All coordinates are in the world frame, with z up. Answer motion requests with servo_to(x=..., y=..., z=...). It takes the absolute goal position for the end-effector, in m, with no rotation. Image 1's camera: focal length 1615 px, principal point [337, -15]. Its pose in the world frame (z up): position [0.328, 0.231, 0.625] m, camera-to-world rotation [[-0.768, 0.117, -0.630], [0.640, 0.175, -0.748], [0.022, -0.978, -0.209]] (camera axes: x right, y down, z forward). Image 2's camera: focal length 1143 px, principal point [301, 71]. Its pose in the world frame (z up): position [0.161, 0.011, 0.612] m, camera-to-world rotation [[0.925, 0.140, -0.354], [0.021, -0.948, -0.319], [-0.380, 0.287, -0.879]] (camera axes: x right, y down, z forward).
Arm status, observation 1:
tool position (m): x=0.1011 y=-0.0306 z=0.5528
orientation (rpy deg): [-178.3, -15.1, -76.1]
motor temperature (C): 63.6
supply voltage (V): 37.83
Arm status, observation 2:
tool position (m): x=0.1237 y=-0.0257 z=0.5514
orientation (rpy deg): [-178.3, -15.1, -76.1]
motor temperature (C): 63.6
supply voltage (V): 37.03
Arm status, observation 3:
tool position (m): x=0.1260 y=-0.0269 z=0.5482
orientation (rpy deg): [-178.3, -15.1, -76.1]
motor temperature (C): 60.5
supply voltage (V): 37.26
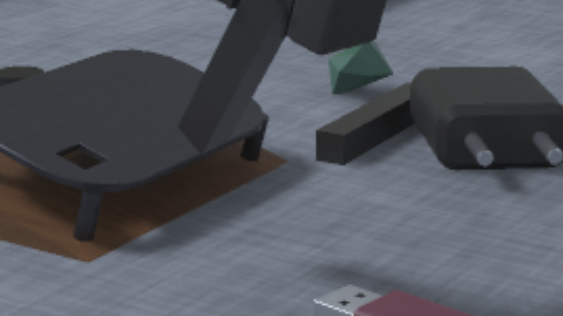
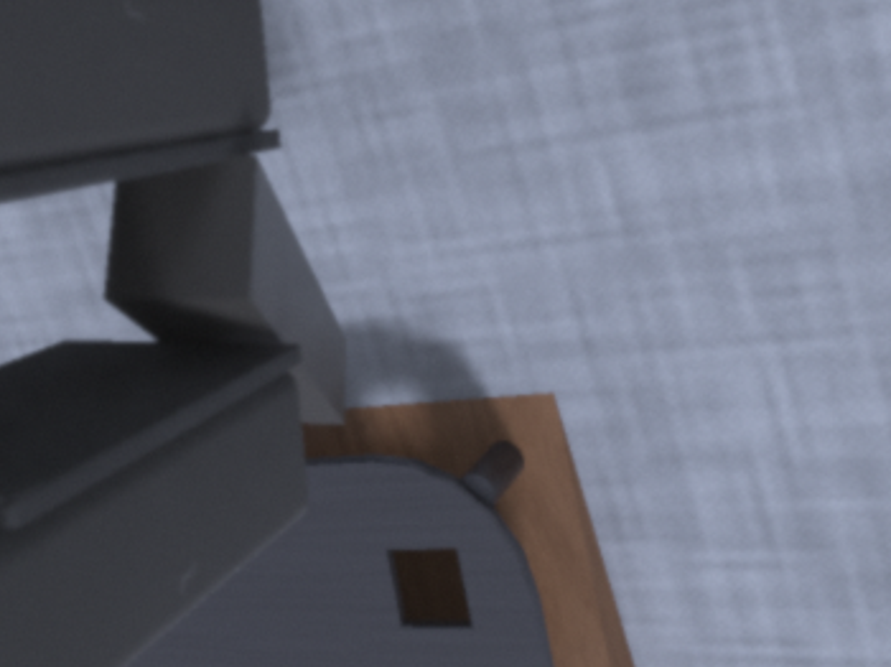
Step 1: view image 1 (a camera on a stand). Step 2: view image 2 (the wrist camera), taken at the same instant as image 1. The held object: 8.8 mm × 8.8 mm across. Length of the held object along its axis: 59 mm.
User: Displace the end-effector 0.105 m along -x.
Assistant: servo_to(x=0.0210, y=-0.0269, z=0.5482)
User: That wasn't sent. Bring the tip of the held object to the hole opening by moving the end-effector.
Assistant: servo_to(x=0.1380, y=-0.0604, z=0.5359)
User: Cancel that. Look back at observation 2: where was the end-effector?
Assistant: x=0.1237 y=-0.0257 z=0.5514
